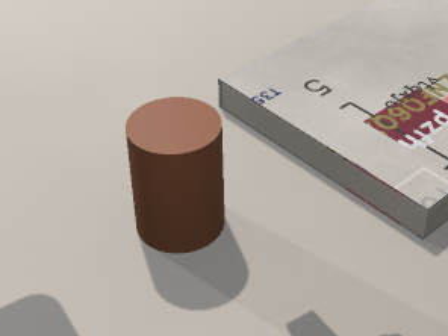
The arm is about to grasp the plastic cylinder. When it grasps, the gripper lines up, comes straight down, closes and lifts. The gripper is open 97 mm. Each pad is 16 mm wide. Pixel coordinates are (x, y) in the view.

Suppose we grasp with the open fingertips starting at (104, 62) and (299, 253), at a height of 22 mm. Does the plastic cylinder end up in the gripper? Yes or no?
Yes
